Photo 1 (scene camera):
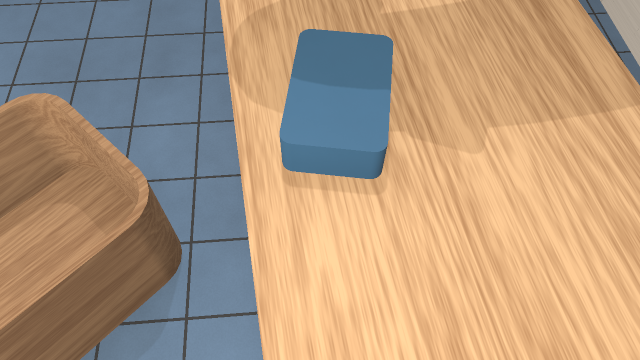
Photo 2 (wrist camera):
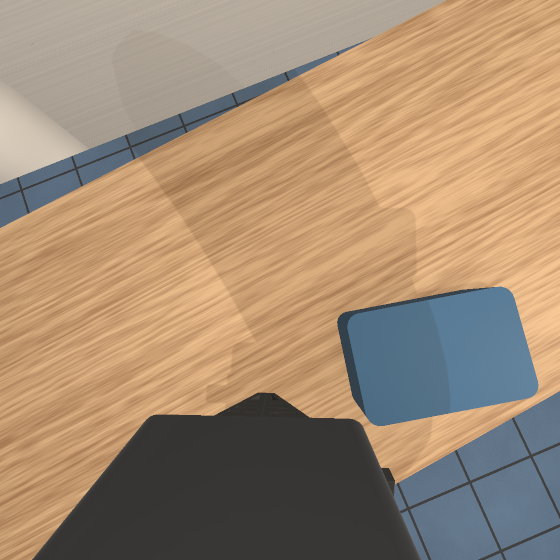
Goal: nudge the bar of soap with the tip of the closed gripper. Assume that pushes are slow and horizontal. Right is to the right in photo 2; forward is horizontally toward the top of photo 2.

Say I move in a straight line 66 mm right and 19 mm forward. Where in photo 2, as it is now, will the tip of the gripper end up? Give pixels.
(384, 363)

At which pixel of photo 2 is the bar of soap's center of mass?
(426, 350)

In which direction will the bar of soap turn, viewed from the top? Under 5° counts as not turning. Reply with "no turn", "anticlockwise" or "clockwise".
no turn
